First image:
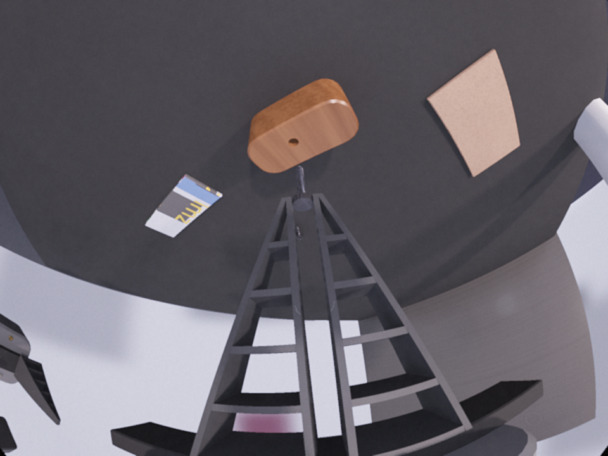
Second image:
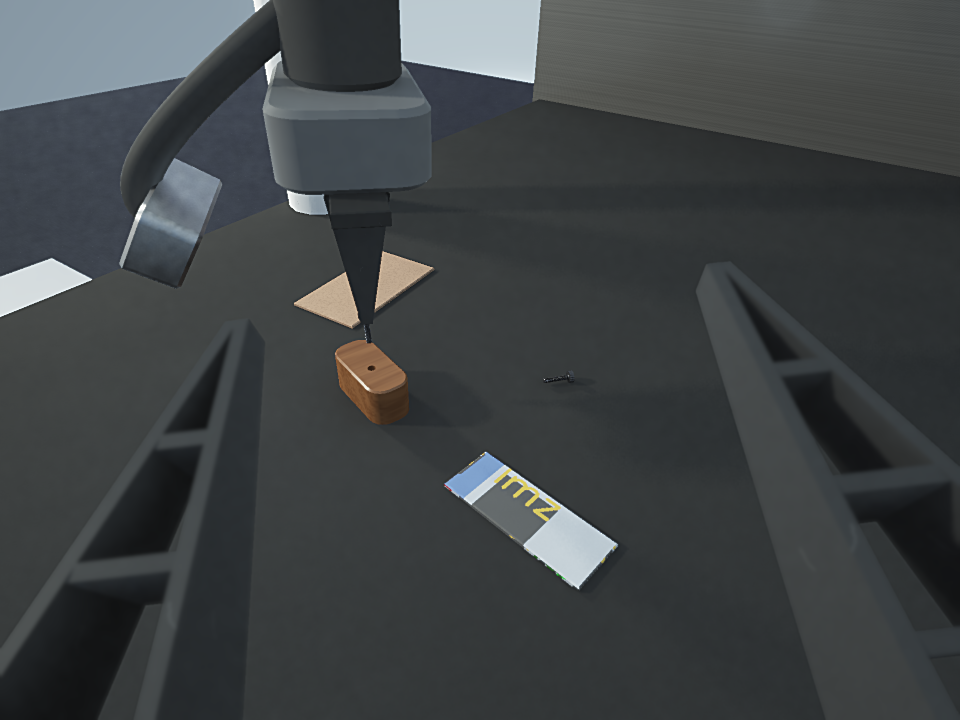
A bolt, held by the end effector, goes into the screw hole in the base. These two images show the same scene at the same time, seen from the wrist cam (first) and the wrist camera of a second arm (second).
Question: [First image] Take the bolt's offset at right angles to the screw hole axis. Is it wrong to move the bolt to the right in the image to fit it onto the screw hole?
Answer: Yes
